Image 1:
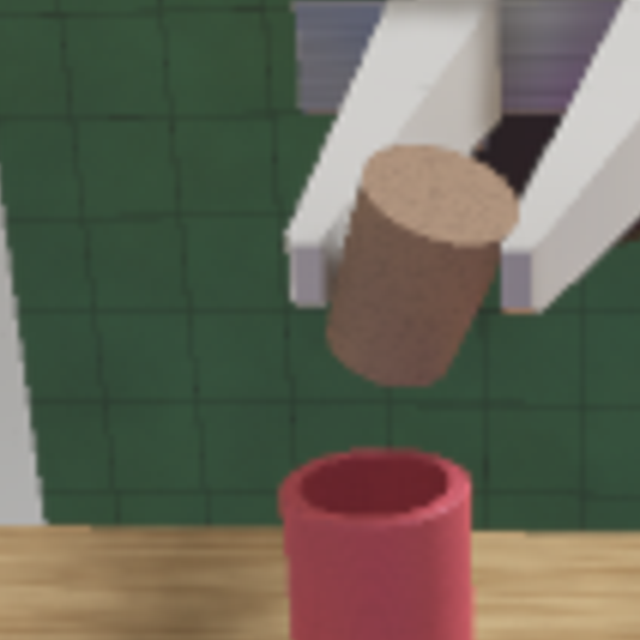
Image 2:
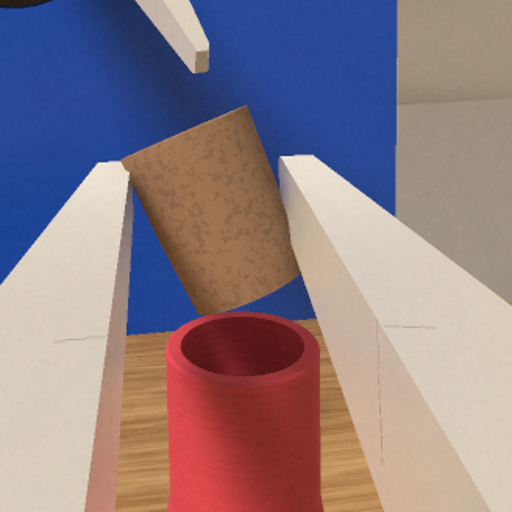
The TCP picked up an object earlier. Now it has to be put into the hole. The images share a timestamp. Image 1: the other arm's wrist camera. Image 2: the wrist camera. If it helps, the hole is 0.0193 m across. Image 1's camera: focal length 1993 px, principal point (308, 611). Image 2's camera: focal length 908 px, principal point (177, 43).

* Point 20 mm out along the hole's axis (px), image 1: (367, 334)
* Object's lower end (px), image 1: (388, 344)
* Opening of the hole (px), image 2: (242, 344)
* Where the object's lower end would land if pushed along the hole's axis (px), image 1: (393, 448)
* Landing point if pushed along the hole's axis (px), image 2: (252, 383)
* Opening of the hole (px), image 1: (374, 484)
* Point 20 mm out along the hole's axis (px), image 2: (239, 222)
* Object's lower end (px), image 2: (250, 288)
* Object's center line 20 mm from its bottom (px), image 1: (432, 219)
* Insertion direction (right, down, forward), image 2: [0.03, 0.99, 0.15]

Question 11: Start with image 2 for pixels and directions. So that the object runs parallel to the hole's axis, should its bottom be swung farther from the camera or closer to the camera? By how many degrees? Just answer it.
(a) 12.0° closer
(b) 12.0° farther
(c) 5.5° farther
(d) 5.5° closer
b

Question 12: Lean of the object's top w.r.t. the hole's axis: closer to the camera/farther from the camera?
Farther
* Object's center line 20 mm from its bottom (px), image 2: (194, 157)

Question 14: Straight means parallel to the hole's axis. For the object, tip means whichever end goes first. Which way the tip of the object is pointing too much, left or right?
It points too much to the right.

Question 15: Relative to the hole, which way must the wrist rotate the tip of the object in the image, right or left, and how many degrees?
Left, 22.5 degrees
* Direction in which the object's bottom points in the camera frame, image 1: [-0.24, 0.67, 0.70]

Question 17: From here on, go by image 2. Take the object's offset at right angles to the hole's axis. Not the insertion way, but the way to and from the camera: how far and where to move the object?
11.7 mm farther from the camera

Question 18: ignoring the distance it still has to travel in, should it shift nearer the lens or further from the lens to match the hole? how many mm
further from the lens, 11.7 mm

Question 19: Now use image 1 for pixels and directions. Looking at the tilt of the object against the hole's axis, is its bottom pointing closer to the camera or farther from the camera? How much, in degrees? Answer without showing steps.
Farther, 18.9°
